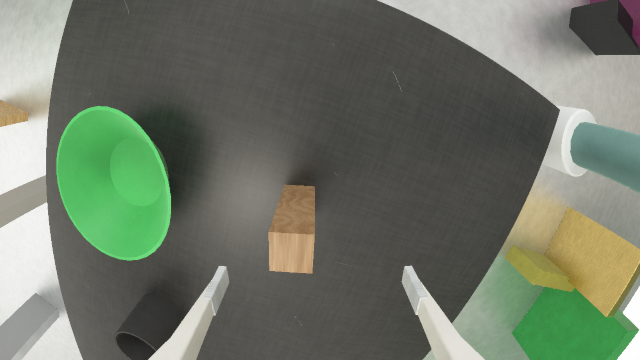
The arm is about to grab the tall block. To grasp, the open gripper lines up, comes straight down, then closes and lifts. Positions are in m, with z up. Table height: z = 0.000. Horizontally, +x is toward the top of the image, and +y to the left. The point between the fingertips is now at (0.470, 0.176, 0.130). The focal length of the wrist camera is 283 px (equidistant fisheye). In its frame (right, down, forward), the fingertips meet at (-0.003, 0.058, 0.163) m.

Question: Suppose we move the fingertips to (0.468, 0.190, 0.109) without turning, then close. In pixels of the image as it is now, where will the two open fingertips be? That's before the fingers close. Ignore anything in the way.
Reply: (217, 258) and (374, 259)

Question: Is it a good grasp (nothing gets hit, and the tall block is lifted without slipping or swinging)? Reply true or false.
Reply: false
